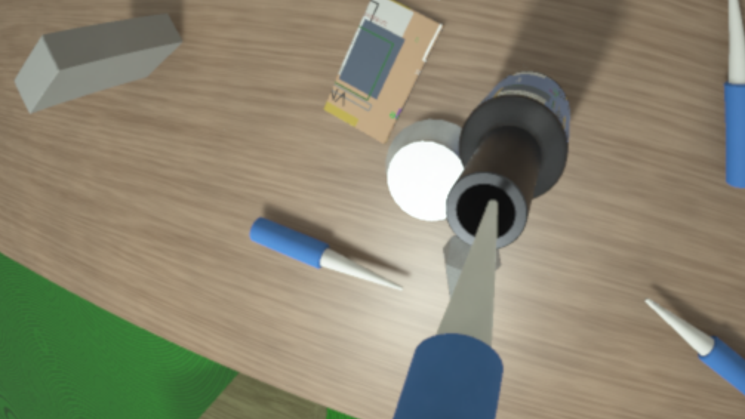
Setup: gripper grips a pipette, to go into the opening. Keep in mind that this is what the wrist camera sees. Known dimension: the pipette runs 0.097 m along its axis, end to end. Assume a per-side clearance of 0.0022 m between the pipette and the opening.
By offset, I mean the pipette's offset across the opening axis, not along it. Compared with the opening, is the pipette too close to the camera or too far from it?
Too close

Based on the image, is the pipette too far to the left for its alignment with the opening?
No

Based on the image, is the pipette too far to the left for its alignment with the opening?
No

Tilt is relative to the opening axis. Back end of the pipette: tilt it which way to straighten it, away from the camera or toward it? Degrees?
Toward the camera, 9.4°

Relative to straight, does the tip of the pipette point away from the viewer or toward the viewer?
toward

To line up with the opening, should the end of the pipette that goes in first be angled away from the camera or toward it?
away

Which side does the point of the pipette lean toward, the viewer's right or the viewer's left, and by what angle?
The viewer's left, 6.4°
